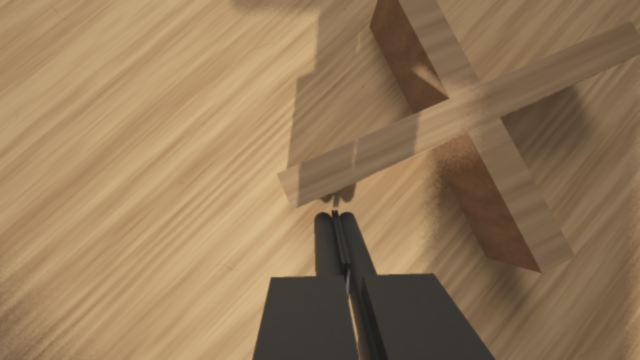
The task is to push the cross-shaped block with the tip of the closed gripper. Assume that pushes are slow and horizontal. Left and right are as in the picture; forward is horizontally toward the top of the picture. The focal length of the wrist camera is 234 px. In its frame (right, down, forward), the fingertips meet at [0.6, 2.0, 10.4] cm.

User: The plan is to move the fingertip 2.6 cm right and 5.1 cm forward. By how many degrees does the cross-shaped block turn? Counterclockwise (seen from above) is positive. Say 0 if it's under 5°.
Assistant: -22
